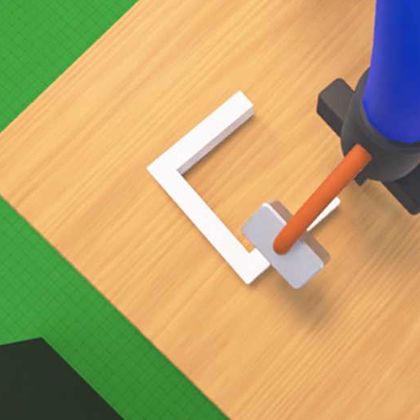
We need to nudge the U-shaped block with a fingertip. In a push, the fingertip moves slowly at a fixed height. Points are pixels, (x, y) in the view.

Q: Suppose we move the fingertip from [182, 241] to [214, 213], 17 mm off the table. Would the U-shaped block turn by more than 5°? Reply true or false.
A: false
